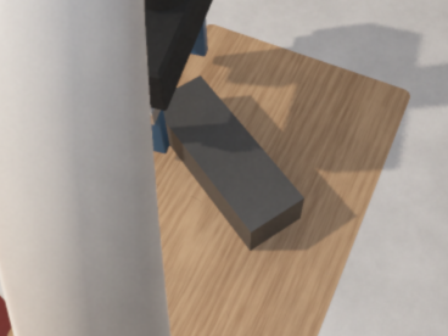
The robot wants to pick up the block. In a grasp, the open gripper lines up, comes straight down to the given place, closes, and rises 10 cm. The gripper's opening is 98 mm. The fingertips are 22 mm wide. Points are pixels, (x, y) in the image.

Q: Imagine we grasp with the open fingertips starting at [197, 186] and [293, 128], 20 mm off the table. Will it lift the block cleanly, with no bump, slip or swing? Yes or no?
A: Yes
